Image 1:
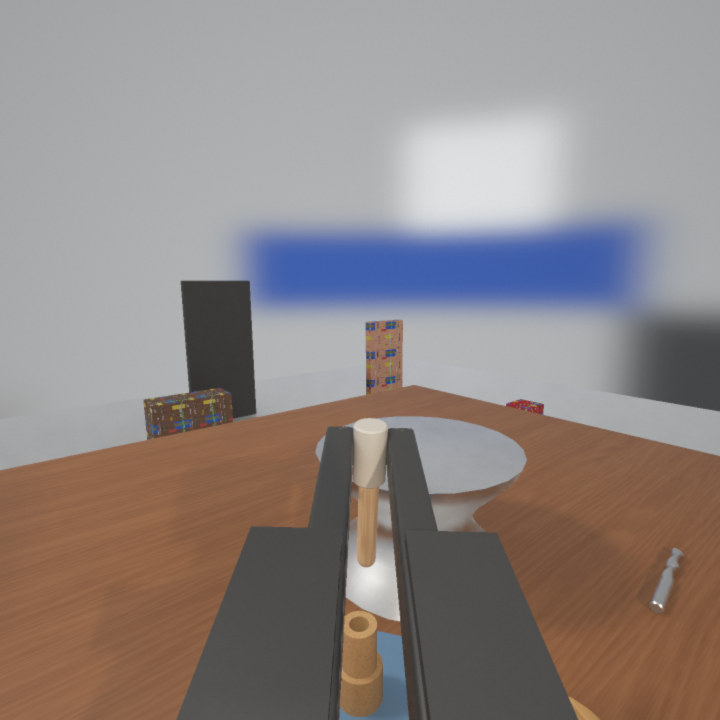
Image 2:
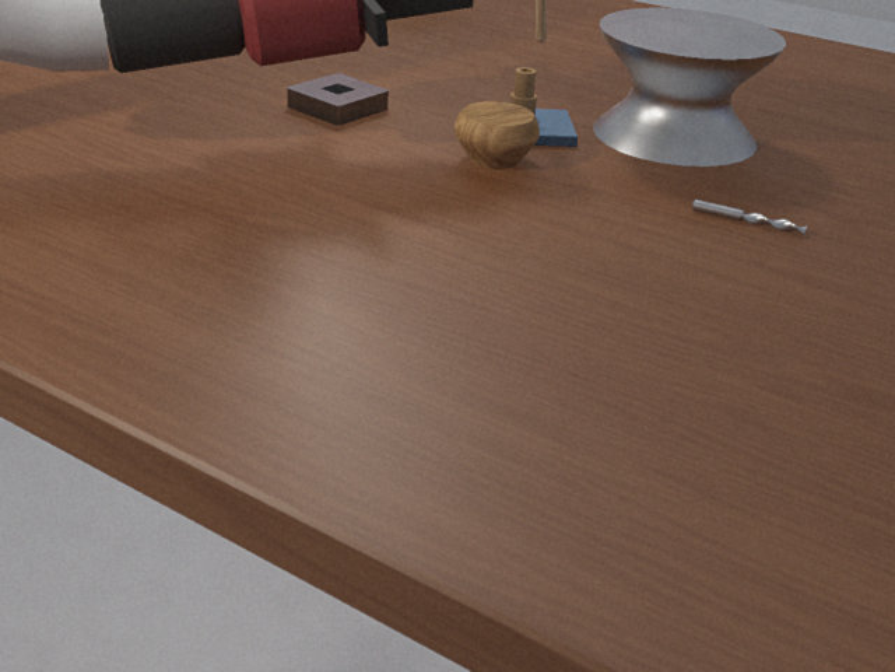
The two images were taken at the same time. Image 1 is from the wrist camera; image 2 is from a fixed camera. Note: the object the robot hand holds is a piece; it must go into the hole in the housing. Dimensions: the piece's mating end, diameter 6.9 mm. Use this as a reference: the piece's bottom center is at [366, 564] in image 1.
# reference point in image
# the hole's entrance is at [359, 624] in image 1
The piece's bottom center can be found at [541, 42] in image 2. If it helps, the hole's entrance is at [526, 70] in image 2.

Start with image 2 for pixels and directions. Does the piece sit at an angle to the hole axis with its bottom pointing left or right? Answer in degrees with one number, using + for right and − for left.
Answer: 6
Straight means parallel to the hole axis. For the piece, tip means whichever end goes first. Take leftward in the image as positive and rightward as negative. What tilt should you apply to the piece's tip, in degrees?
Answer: 6°
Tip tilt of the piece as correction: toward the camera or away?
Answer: As correction, the tip should be tilted 5° toward the camera.
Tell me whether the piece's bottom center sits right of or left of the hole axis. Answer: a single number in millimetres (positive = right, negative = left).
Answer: 7.5
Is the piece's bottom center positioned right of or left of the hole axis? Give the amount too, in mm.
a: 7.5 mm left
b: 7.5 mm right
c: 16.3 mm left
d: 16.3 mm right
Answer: b
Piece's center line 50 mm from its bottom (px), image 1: [370, 438]
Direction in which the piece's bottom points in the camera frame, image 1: [-0.02, 0.96, 0.29]
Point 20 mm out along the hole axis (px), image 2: [529, 38]
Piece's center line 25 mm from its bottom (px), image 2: [541, 1]
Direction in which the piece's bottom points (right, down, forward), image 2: [0.05, 0.83, 0.56]
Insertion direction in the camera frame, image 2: [-0.06, 0.86, 0.50]
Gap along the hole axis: 18.0 mm
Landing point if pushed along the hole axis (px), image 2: [538, 71]
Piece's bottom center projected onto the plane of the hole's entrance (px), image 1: [366, 609]
